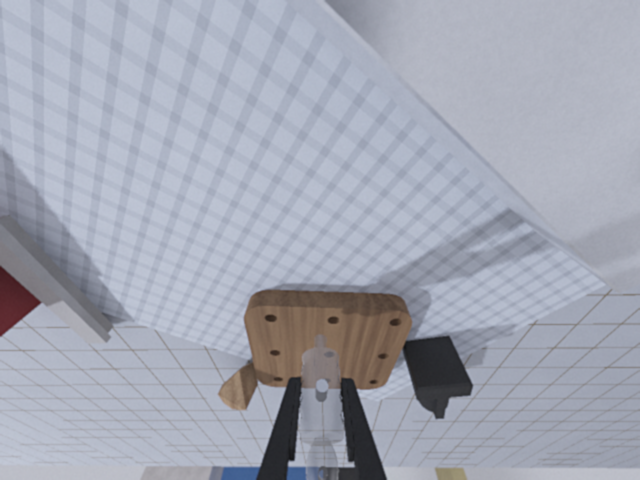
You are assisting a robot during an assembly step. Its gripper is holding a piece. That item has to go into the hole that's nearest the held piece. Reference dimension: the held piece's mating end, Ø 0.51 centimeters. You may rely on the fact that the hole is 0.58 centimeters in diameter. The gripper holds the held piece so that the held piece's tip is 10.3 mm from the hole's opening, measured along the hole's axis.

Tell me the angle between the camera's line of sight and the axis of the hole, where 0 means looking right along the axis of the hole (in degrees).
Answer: 54.0
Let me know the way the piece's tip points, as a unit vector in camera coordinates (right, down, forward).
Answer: [-0.01, -0.58, 0.81]
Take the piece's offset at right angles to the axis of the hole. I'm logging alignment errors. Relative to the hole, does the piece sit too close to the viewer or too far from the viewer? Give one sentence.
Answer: It sits too close to the viewer.
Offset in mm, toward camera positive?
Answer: 2 mm
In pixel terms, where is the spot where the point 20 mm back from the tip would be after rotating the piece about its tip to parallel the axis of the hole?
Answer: x=319, y=388
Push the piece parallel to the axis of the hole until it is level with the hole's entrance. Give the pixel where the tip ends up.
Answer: x=320, y=317
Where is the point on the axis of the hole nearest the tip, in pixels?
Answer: x=334, y=340
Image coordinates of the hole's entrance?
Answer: x=333, y=320
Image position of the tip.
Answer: x=320, y=337
